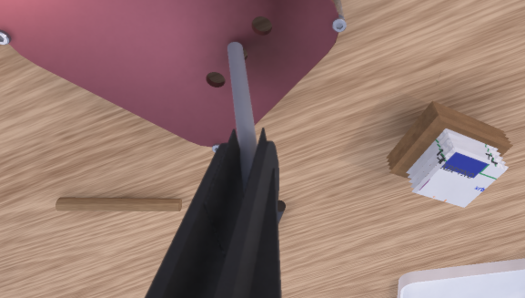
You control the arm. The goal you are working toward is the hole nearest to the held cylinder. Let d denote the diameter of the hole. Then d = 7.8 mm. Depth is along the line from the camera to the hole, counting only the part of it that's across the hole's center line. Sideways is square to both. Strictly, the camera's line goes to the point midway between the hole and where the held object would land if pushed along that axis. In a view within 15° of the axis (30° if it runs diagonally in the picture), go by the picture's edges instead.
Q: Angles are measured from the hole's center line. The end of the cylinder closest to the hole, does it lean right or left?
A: It leans left.
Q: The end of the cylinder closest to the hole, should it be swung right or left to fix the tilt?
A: It should be swung right.
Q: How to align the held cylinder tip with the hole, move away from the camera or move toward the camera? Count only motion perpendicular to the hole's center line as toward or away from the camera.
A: away
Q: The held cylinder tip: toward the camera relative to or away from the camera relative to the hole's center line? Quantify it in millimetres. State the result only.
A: 3.0 mm toward
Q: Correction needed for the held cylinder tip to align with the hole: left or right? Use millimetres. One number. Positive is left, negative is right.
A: -1.6
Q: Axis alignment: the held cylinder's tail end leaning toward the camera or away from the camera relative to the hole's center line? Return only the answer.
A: away
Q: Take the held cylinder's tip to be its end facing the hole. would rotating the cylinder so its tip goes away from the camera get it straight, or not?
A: yes
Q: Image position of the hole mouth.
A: (237, 54)
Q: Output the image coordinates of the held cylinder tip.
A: (235, 47)
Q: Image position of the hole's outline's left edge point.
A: (227, 51)
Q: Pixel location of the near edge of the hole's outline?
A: (240, 46)
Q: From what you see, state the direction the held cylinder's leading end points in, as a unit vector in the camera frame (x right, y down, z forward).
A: [-0.27, -0.78, 0.57]
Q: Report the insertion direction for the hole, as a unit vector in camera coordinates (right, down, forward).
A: [-0.10, -0.64, 0.76]
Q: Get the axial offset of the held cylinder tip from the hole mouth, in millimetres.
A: 1.0
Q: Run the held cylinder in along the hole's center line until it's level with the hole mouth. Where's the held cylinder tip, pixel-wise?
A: (235, 46)
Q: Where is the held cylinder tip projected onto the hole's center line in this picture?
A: (237, 55)
